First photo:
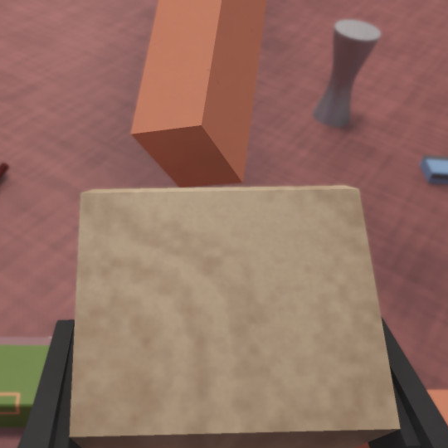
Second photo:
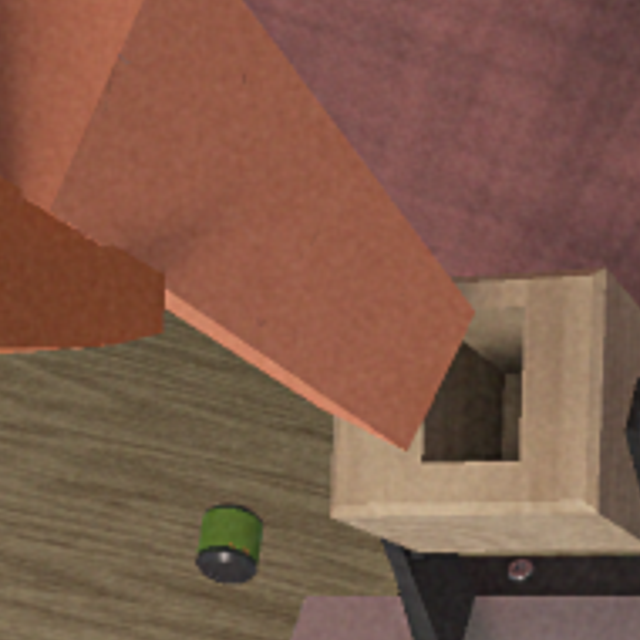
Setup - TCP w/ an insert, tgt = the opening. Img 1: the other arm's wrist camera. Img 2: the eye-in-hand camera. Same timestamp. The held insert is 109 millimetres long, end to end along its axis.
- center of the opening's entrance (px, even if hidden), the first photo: (221, 234)
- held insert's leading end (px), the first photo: (189, 159)
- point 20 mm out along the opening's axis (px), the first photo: (215, 138)
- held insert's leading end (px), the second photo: (396, 359)
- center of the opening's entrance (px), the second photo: (472, 385)
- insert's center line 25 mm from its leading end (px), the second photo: (348, 316)
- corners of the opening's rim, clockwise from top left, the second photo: (426, 311), (525, 306), (519, 460), (421, 463)
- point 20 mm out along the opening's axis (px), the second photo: (419, 346)
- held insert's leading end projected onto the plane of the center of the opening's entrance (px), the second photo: (438, 388)
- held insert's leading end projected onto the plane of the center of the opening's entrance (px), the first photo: (192, 234)
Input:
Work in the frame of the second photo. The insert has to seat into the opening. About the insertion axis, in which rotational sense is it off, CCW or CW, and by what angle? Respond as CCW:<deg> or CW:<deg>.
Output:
CW:26
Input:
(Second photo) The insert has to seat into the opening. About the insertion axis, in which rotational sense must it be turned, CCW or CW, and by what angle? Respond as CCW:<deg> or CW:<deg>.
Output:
CCW:26
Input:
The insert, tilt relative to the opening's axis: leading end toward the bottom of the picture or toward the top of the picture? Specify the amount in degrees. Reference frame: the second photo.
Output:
up, 4°
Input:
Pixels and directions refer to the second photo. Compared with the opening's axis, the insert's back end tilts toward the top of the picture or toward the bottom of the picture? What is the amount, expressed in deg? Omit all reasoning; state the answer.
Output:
down, 4°
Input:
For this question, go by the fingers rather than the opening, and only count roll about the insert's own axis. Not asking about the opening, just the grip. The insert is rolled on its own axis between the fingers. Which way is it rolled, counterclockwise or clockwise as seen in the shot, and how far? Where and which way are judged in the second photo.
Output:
Clockwise, 25°
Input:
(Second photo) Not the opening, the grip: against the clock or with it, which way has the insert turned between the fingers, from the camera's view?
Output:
with
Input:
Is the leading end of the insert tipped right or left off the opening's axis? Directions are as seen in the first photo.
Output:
left
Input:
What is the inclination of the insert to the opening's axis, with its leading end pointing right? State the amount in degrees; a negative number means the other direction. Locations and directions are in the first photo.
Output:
-10
